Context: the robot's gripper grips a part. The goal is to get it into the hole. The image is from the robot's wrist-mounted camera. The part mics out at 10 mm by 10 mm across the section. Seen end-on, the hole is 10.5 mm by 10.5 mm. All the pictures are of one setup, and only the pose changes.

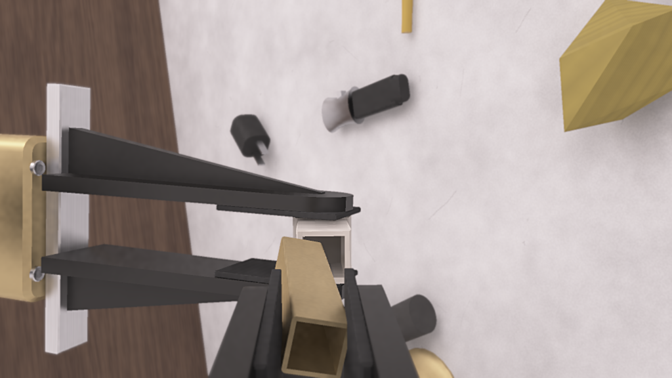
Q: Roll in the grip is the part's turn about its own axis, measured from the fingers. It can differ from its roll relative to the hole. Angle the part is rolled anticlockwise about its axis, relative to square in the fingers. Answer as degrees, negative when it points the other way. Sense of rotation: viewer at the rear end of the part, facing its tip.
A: -12.1

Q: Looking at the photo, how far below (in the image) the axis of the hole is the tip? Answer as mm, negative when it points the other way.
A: -0.2

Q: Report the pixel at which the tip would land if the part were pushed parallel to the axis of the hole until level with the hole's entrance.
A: x=298, y=256

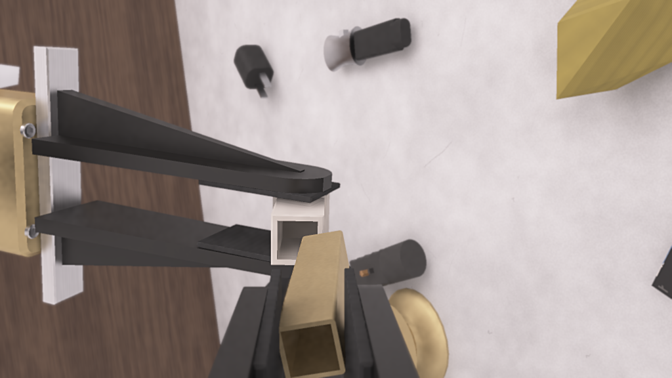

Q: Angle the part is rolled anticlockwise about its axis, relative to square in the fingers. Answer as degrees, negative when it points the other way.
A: 10.8

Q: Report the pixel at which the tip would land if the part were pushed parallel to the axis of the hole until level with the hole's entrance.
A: x=325, y=240

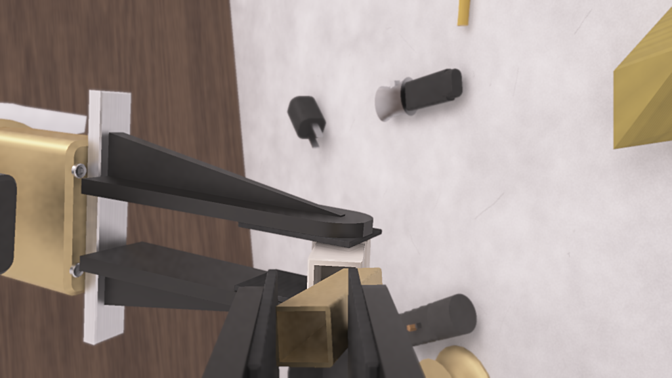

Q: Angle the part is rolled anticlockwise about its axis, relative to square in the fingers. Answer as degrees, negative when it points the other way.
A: 2.9

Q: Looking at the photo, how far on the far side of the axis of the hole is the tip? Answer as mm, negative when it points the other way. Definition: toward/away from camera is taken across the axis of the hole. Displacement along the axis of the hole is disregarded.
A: -2.1

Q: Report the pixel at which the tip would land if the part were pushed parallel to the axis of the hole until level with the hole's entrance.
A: x=362, y=284

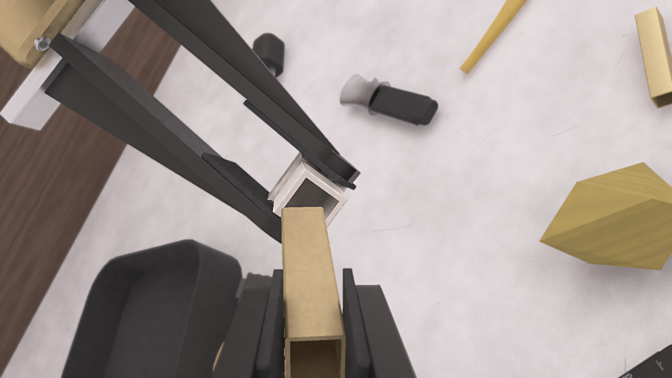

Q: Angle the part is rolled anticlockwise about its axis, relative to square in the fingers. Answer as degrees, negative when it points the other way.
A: -0.7

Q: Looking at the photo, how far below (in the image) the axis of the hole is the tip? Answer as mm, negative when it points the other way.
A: 3.4

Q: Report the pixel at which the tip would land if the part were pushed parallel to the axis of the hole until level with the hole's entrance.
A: x=301, y=219

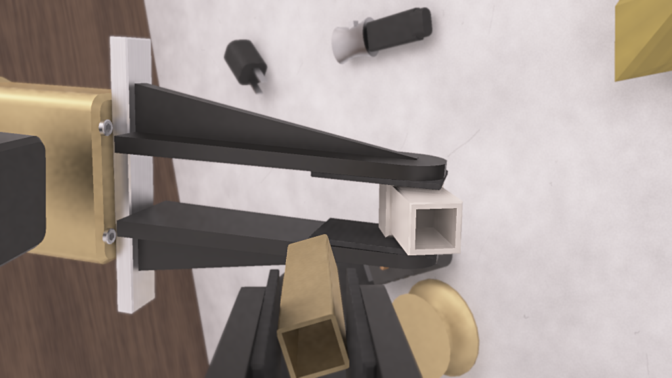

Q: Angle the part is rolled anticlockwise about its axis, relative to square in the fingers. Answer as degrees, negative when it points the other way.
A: 16.0

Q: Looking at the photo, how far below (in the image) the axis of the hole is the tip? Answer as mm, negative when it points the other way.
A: 5.8

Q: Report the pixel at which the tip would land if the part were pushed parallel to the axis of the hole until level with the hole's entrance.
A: x=312, y=255

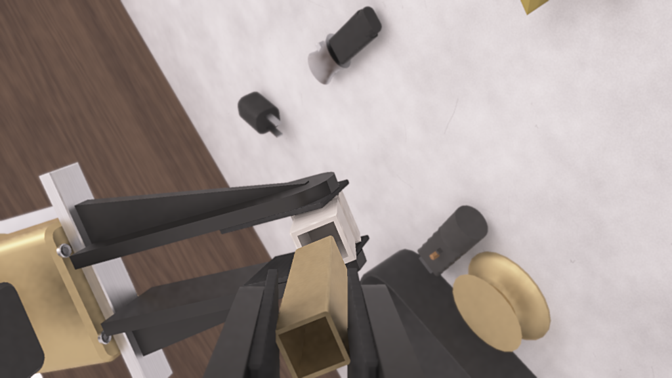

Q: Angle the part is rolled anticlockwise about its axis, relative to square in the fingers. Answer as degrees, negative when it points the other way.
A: 22.7

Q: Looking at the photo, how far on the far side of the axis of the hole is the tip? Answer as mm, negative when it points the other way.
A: -0.1

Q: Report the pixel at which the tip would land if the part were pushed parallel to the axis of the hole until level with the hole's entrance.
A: x=322, y=246

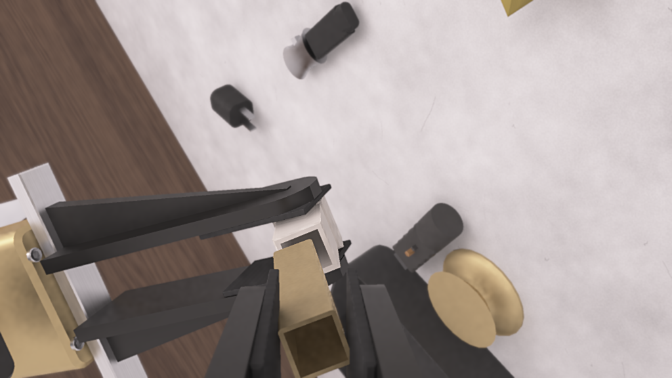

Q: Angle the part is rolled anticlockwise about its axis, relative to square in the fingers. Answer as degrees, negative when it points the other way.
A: 19.0

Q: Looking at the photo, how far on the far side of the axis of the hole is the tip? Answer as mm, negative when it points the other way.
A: -0.7

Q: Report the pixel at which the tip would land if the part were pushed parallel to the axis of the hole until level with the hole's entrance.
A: x=299, y=251

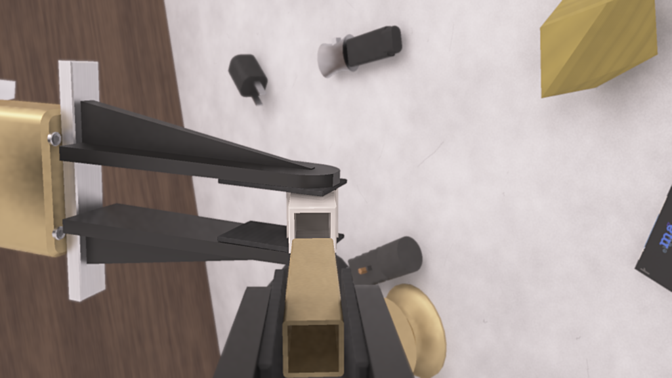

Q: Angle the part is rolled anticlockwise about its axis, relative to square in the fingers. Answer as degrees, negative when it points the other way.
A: 0.0

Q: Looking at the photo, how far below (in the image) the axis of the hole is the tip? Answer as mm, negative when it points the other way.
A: 0.0

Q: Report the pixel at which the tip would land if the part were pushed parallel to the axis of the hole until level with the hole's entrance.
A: x=312, y=230
